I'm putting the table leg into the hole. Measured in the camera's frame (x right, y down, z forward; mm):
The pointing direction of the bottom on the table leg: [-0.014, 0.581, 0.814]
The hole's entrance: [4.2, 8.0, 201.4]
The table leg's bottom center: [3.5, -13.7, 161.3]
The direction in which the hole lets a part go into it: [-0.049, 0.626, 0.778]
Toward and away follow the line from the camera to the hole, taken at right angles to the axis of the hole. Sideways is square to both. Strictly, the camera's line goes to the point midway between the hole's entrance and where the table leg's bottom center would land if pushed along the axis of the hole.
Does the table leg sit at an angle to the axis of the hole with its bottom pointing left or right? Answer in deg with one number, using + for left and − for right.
-1.6

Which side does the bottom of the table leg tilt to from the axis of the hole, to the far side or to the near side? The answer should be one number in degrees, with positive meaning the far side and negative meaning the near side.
3.5

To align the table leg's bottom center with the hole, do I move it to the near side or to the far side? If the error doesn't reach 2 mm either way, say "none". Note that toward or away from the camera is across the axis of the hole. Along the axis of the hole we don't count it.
far side

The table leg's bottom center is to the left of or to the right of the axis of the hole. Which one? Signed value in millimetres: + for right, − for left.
-2.1
